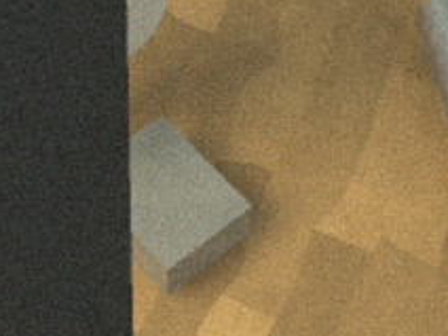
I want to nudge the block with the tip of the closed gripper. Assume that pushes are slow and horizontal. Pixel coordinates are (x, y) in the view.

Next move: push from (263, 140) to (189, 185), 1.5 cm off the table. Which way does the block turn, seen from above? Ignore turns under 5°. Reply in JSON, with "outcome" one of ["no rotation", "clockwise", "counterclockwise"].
{"outcome": "no rotation"}
